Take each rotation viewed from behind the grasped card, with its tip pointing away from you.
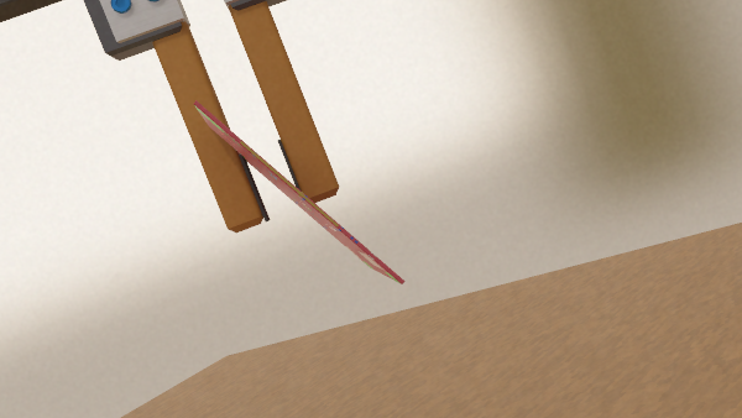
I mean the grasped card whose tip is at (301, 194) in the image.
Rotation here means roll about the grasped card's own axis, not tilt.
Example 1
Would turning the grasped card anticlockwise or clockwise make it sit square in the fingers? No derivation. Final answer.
anticlockwise
